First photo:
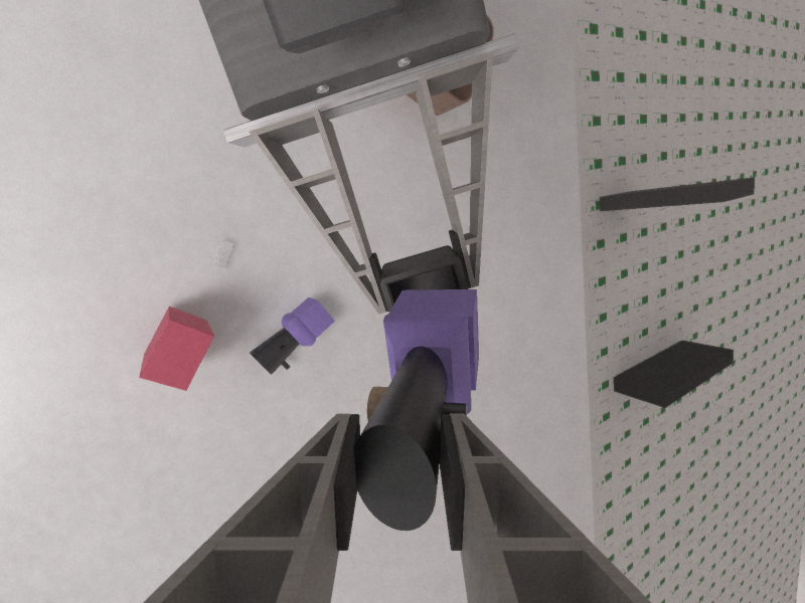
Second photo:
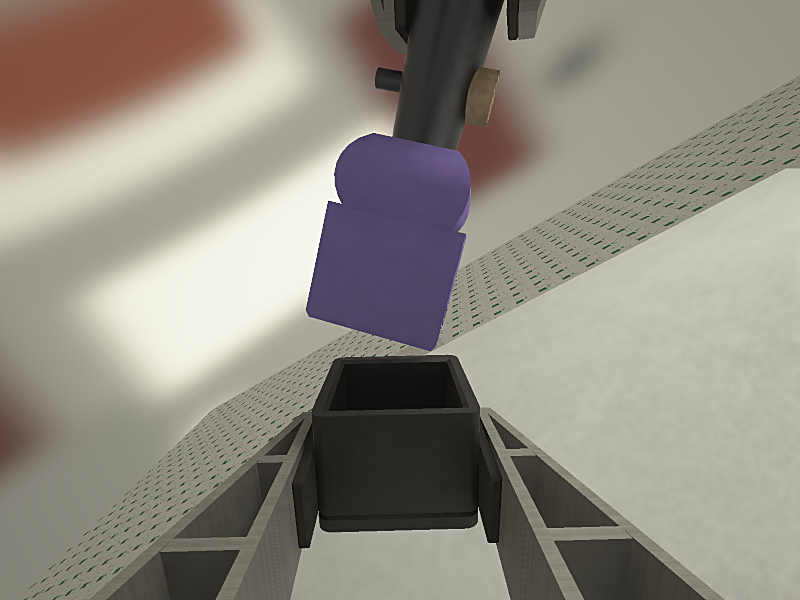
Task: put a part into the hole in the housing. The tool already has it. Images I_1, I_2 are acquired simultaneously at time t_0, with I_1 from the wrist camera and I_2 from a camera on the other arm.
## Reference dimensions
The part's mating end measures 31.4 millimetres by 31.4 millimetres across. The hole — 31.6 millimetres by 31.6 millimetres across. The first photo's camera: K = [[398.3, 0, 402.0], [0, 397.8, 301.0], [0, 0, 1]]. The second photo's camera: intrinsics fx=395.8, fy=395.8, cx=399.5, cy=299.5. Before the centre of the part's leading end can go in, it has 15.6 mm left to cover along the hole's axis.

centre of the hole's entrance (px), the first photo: [429, 306]
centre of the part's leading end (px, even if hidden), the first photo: [441, 321]
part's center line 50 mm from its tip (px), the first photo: [421, 390]
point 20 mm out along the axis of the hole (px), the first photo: [433, 321]
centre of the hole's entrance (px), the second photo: [395, 380]
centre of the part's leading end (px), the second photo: [382, 321]
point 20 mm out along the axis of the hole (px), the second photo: [393, 307]
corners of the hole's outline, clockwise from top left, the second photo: [344, 361], [446, 358], [464, 405], [327, 409]
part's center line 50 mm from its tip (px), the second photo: [428, 129]
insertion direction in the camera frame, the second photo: [0.02, 0.98, 0.20]
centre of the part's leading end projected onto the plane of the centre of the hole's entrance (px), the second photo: [383, 376]
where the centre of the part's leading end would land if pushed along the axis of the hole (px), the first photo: [438, 309]
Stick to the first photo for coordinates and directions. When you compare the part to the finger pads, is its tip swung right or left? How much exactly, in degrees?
right, 13°
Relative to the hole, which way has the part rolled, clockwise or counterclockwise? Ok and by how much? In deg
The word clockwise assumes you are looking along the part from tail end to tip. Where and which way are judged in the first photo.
clockwise, 11°
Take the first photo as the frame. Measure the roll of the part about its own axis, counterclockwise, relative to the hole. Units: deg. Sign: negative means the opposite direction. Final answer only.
-11
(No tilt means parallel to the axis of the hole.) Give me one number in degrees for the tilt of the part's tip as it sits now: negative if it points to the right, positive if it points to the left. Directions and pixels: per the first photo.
-15°
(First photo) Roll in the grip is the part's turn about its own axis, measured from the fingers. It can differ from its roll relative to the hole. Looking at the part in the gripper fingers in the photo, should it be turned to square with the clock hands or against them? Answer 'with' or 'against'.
with
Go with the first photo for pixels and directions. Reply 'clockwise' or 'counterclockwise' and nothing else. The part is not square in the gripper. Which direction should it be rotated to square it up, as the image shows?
clockwise
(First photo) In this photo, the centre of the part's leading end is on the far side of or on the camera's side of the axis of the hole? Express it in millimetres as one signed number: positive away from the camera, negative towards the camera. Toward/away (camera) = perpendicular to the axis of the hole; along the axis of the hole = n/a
3
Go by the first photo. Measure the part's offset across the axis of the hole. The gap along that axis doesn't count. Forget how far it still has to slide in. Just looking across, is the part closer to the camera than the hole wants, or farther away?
farther away
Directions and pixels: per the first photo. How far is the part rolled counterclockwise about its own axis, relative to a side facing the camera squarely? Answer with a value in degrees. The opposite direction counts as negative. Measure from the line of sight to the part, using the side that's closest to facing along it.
19
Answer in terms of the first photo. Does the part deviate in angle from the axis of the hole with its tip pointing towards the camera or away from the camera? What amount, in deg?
towards, 1°
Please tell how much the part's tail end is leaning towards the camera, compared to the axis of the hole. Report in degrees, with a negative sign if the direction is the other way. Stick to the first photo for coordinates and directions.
-1
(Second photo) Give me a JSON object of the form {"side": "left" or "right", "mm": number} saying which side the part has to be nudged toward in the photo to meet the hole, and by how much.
{"side": "right", "mm": 3}
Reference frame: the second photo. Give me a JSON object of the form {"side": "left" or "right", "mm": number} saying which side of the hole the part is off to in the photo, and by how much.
{"side": "left", "mm": 3}
